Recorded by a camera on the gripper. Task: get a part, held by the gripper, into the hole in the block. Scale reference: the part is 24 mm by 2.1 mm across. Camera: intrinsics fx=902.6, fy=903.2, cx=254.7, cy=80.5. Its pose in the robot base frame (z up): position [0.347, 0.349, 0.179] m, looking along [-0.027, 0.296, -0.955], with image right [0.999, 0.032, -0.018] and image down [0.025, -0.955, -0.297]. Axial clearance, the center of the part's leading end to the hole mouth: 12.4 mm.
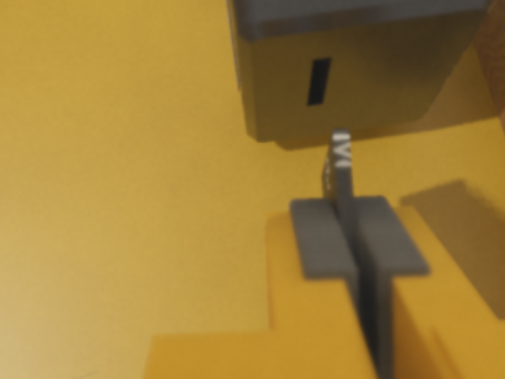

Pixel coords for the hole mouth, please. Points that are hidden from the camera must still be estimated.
[318, 83]

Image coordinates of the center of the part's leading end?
[333, 153]

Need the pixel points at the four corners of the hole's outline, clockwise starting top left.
[312, 59], [332, 56], [323, 104], [306, 106]

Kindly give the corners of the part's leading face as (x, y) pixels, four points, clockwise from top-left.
[332, 128], [348, 127], [334, 174], [321, 174]

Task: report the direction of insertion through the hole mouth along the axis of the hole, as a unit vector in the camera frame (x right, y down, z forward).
[-0.14, -0.94, 0.30]

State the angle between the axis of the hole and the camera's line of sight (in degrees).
74 degrees

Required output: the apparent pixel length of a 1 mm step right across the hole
6.5

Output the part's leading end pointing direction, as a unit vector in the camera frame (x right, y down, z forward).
[-0.04, -0.93, 0.35]

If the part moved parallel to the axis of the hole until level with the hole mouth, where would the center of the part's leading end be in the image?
[319, 72]

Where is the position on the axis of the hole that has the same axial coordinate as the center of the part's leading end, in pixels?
[331, 161]

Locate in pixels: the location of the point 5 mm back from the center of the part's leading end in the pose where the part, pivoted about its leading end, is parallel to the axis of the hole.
[339, 187]

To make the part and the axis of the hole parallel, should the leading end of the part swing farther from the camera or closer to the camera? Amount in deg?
Closer, 4 degrees

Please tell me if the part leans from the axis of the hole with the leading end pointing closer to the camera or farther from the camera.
Farther

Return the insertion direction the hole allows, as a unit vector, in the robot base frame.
[-0.17, 0.99, 0.00]

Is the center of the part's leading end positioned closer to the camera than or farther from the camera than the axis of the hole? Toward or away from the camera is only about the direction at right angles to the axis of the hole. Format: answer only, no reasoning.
Closer

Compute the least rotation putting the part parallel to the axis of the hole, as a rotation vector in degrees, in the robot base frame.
[3, 1, 6]

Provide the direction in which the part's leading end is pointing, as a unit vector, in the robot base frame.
[-0.07, 1.00, -0.06]

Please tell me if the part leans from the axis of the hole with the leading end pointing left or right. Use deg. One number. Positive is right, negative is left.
5

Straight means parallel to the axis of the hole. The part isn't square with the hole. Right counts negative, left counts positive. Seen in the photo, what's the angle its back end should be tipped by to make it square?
-5°

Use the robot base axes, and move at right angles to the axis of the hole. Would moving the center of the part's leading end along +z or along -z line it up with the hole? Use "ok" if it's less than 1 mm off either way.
-z
